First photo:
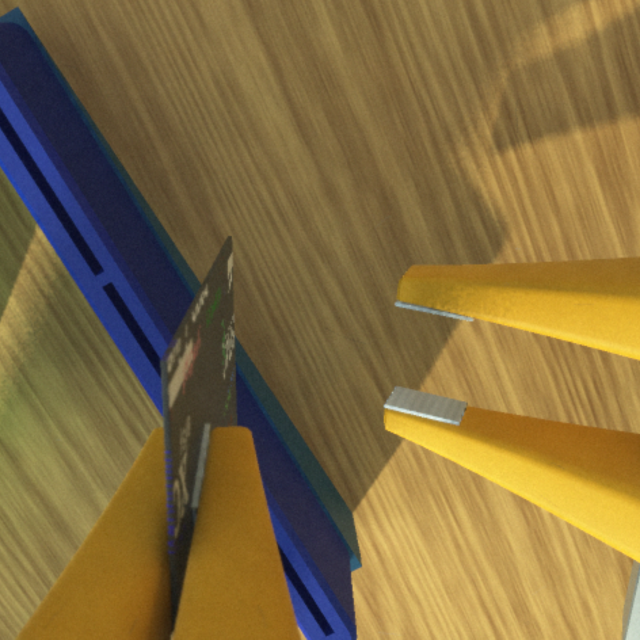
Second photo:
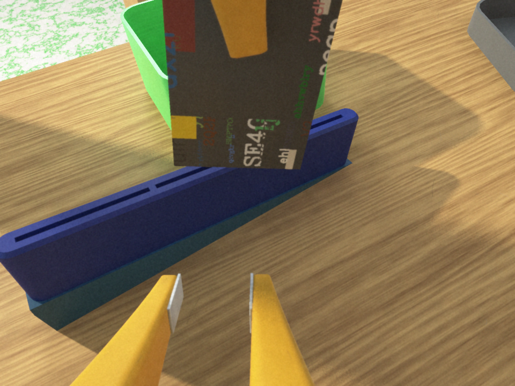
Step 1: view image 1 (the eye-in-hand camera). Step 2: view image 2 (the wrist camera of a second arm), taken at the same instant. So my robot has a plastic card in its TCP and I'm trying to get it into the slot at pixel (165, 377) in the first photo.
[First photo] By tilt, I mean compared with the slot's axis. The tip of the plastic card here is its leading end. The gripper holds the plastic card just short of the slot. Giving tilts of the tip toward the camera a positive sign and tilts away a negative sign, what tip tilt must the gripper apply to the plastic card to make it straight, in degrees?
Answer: +3°
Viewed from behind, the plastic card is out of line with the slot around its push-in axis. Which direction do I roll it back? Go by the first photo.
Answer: Counterclockwise
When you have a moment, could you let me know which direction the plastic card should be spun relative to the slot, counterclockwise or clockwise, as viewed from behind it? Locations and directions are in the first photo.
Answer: Counterclockwise
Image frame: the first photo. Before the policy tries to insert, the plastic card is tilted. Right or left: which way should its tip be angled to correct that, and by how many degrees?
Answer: Left, 2 degrees
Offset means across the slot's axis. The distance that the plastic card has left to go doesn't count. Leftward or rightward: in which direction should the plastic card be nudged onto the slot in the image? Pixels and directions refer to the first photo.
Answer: Leftward
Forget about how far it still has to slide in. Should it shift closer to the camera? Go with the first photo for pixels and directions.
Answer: No
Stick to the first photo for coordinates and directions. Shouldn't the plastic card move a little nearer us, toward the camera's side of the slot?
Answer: No
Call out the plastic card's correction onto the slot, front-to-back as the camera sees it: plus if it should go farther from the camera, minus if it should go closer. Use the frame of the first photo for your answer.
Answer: +18 mm
